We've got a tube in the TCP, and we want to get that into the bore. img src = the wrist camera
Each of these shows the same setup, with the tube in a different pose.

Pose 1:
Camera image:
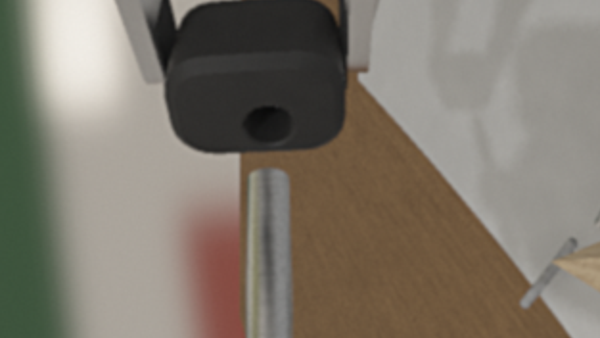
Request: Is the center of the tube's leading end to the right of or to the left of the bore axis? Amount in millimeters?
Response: 0 mm
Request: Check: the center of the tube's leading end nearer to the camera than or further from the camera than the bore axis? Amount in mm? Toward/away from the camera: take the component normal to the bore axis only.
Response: Further, 2 mm
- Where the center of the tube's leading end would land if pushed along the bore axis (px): [269, 134]
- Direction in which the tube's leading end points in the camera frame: [0.00, -0.90, 0.44]

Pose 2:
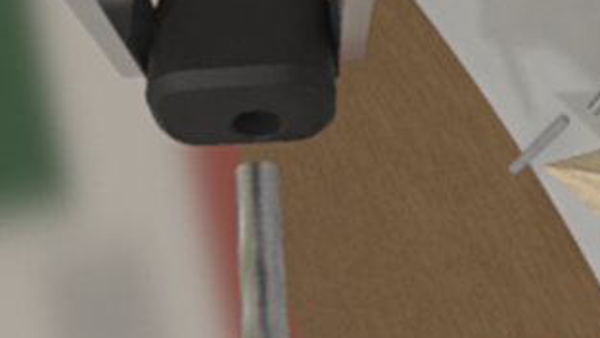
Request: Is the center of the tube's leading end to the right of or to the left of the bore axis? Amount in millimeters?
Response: 0 mm
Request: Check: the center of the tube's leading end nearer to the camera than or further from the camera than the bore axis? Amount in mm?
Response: Nearer, 3 mm
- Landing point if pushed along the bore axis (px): [256, 118]
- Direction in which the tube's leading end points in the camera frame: [-0.05, -0.93, 0.36]

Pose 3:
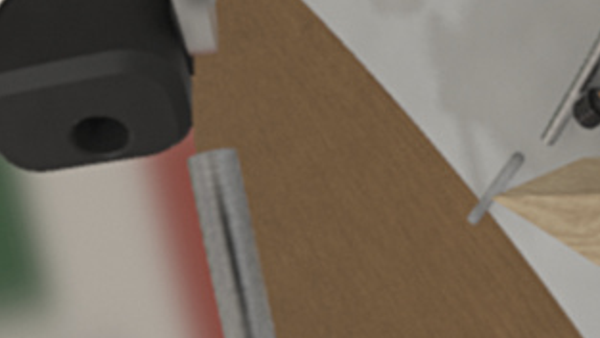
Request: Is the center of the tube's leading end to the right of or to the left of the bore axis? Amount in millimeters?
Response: Right, 17 mm
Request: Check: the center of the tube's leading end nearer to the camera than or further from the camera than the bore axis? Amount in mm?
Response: Nearer, 3 mm
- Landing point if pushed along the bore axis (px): [210, 125]
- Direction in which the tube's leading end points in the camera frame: [-0.21, -0.98, -0.02]

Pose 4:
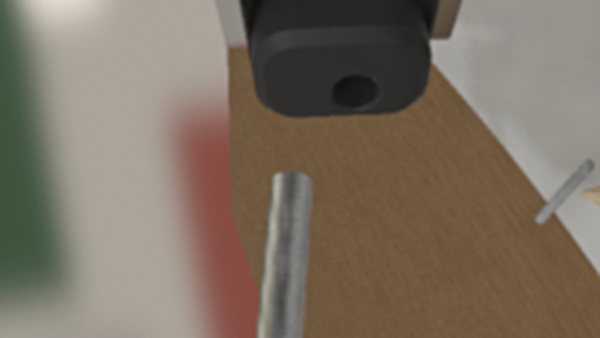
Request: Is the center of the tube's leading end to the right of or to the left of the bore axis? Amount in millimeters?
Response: Left, 13 mm
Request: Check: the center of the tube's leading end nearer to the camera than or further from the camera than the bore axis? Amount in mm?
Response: Further, 2 mm
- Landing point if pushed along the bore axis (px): [288, 107]
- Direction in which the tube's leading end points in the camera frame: [0.09, -0.88, 0.46]

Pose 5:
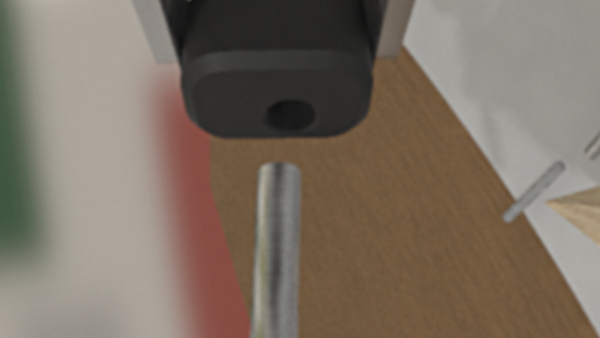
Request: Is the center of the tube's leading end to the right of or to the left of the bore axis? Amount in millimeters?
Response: Left, 2 mm
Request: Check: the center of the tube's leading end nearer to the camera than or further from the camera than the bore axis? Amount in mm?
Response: Further, 1 mm
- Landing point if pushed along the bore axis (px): [278, 122]
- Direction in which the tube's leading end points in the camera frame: [0.04, -0.93, 0.38]
